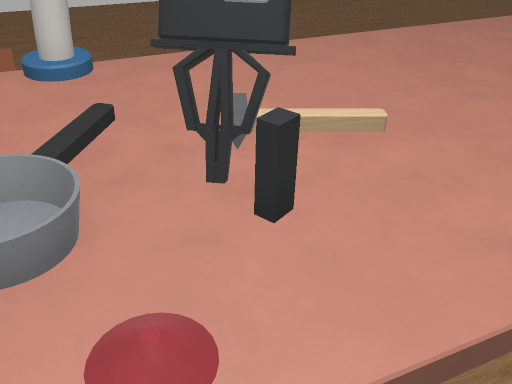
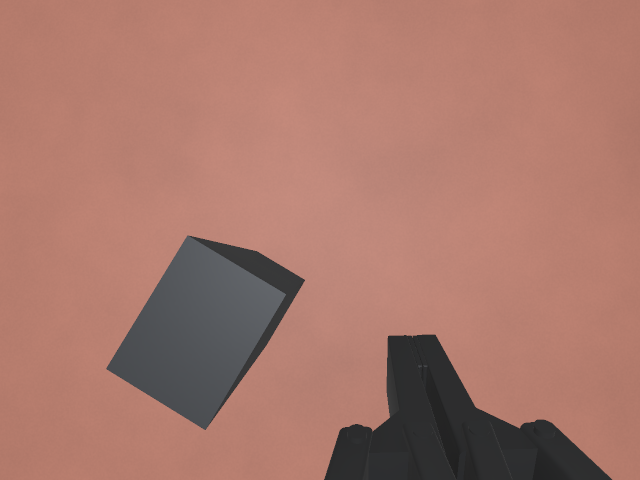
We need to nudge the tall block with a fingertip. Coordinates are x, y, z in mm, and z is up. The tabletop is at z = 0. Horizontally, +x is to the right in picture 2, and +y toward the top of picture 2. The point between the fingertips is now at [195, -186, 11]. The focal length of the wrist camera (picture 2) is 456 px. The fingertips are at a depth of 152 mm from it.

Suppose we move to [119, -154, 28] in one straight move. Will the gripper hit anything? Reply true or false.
true

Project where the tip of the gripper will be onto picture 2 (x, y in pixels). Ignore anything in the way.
[168, 266]

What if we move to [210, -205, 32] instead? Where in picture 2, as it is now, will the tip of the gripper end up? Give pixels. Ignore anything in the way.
[480, 448]

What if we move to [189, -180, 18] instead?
[398, 350]

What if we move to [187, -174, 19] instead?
[391, 331]
